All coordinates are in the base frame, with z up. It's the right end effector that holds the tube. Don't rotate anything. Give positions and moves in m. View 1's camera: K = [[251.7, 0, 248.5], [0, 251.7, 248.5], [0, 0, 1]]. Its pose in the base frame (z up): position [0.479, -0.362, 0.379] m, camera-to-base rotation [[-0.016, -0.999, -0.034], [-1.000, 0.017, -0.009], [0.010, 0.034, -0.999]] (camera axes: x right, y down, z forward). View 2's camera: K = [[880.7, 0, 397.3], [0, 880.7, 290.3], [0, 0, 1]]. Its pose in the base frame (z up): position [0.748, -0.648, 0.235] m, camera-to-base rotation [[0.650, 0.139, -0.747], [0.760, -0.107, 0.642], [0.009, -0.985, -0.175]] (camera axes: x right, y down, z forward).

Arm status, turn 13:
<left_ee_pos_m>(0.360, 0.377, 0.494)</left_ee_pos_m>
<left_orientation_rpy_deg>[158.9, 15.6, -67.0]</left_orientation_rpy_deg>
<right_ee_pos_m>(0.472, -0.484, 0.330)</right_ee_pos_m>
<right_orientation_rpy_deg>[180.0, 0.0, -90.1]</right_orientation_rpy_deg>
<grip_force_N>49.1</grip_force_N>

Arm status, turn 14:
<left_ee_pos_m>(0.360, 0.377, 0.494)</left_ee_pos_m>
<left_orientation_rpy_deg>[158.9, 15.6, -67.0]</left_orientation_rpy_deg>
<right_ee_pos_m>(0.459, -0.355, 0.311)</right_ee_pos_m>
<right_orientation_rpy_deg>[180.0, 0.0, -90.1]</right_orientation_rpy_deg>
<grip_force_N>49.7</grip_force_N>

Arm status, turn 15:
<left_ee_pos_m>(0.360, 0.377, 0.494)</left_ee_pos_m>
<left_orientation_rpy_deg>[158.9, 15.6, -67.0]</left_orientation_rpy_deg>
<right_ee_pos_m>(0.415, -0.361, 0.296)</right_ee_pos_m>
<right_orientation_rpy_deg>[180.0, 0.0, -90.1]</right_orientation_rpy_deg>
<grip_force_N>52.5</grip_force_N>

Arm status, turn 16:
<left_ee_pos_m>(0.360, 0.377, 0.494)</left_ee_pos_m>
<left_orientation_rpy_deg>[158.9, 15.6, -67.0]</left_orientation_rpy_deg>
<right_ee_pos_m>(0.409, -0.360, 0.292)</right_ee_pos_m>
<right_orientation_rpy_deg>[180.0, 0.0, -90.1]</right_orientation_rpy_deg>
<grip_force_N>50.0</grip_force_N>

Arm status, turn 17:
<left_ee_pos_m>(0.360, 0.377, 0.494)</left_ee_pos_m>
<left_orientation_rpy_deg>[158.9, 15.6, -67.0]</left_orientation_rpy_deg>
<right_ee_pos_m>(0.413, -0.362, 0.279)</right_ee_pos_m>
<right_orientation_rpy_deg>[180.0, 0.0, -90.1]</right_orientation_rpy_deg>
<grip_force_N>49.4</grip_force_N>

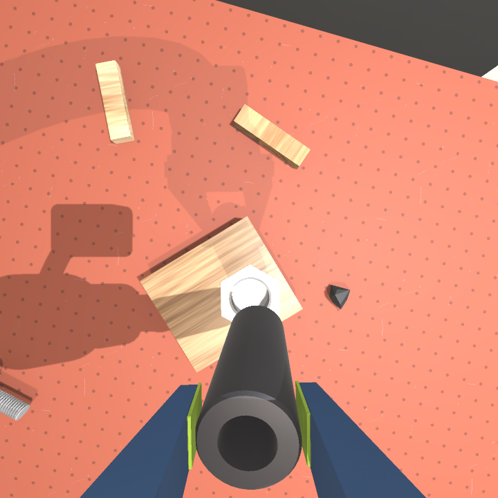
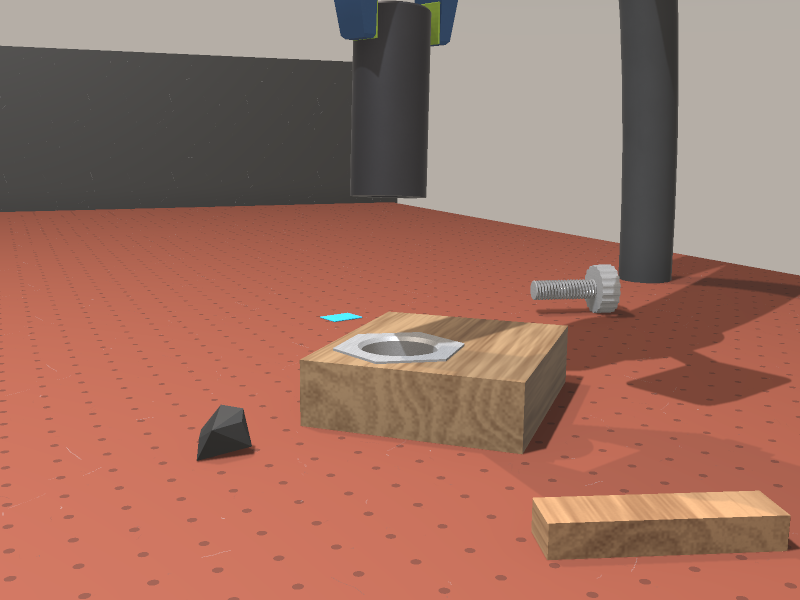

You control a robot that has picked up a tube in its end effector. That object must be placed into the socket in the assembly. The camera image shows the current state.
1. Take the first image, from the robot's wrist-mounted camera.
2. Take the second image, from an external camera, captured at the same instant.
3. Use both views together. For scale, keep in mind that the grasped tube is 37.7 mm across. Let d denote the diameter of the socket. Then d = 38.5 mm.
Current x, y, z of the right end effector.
(0.413, -0.362, 0.279)

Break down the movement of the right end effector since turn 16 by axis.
(0.004, -0.002, -0.013)
